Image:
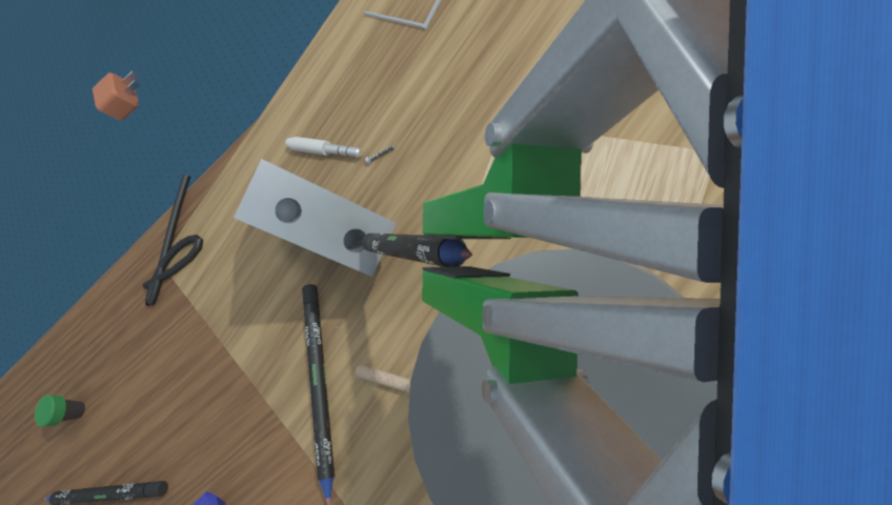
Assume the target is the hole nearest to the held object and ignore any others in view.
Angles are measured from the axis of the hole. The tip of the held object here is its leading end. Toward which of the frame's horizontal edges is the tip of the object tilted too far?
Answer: Toward the bottom edge

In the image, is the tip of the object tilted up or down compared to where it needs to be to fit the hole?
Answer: down

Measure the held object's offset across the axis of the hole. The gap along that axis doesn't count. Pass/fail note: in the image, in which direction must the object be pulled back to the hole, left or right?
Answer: Left

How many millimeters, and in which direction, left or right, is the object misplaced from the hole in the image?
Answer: 6 mm, right
